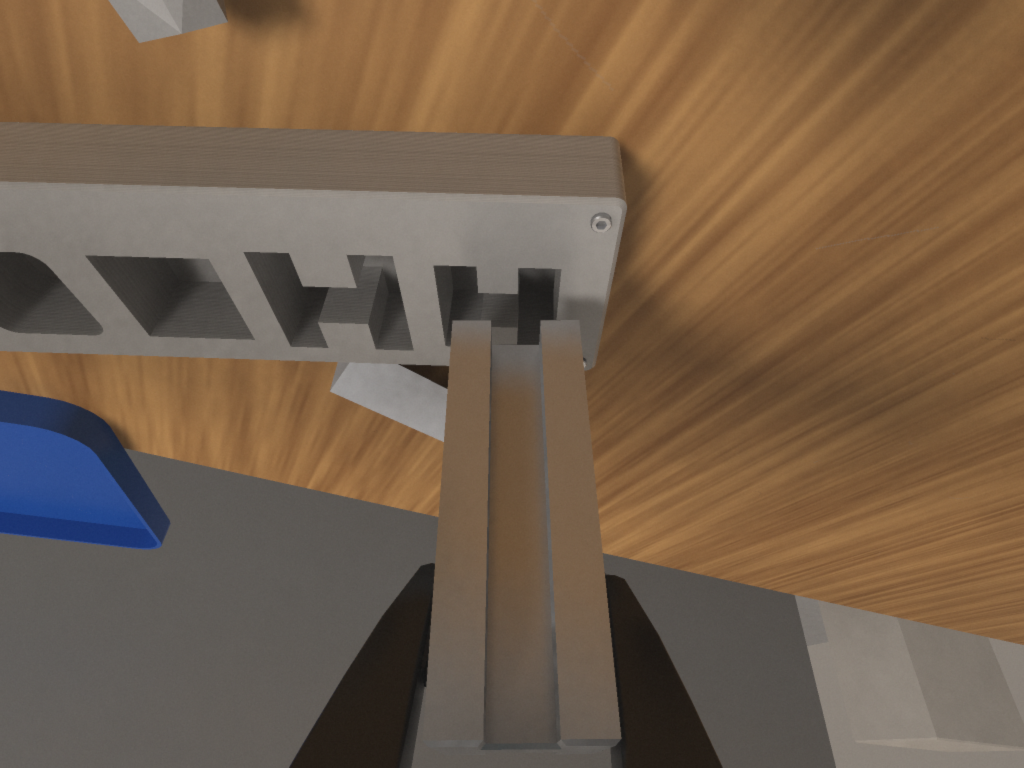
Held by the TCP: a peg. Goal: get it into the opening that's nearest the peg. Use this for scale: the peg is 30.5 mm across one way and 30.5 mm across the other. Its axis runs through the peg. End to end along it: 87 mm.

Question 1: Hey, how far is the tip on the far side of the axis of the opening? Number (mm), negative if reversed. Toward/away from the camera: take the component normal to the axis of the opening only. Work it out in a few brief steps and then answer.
Tip at [515, 356], opening at [498, 310]
Gap along the axis ≈ 13.2 mm
Pushed straight in, it lands at [517, 319]
Its miss has a component of 7.2 px to the far side
Scale that way ≈ 2.46 px/mm
Offset = 7.2 / 2.46 = 2.9 mm
Answer: 2.9
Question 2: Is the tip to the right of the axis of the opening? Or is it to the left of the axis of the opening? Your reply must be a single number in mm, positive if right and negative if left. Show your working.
Tip at [515, 356], opening at [498, 310]
Gap along the axis ≈ 13.2 mm
Pushed straight in, it lands at [517, 319]
Its miss has a component of 19.2 px right
Scale that way ≈ 3.64 px/mm
Offset = 19.2 / 3.64 = 5.3 mm
Answer: 5.3
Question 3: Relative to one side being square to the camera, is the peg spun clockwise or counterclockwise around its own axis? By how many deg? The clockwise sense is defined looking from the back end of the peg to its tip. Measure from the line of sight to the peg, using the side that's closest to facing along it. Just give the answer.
Clockwise, 1°
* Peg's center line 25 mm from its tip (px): [516, 439]
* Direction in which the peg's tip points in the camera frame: [-0.01, -0.82, 0.58]
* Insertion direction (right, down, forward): [0.04, -0.82, 0.58]
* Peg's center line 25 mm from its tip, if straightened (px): [511, 439]
